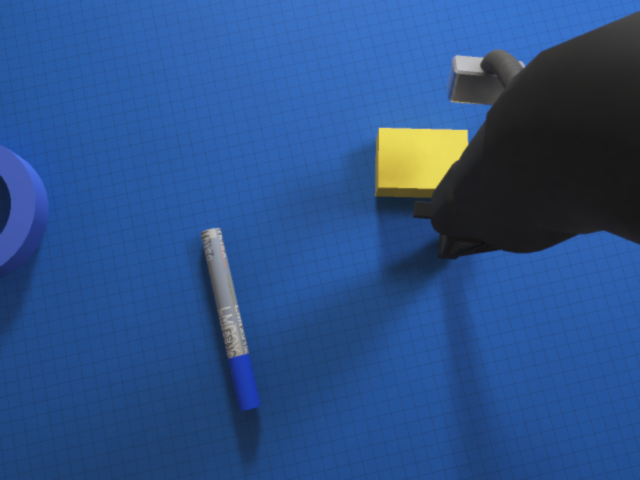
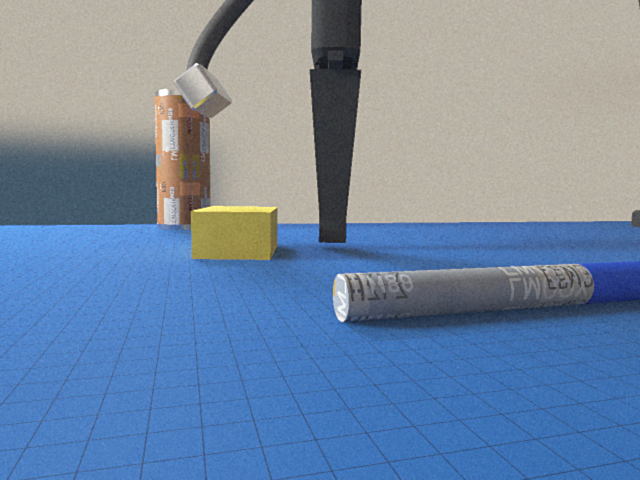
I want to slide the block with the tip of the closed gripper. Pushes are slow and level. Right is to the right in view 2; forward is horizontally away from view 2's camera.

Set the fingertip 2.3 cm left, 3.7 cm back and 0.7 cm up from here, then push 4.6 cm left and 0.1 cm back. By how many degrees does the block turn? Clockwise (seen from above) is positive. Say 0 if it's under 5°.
30
